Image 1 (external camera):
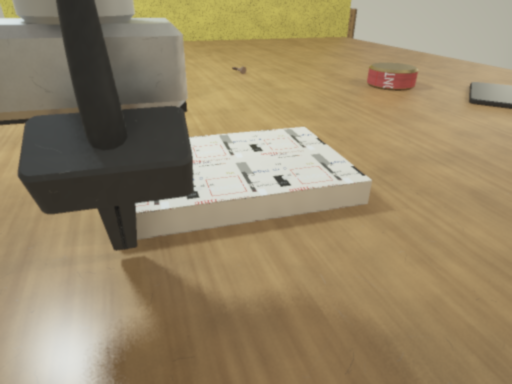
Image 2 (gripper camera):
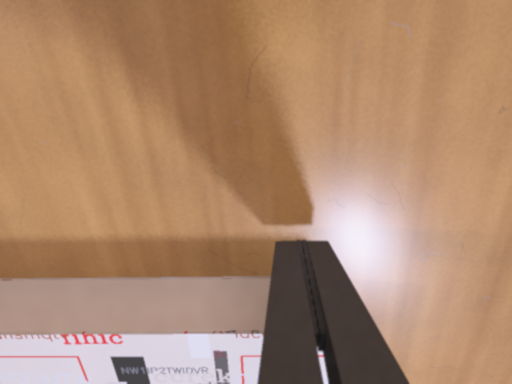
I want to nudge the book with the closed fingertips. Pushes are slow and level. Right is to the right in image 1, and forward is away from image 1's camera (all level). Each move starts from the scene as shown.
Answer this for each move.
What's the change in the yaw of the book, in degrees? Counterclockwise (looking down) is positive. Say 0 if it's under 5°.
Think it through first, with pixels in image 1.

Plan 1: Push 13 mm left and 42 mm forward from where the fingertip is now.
Center of mass: (231, 171)
Path: (126, 247) to (126, 211)
Looking along the push, its line passes 87 mm left of the center of mass.
Pushing on the left turns it clockwise.
Answer: -11

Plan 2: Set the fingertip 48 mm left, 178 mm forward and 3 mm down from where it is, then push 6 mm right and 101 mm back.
Center of mass: (231, 171)
Path: (134, 145) to (104, 191)
Looking along the push, its line passes 104 mm right of the center of mass.
Pushing on the right turns it counterclockwise.
Answer: 25
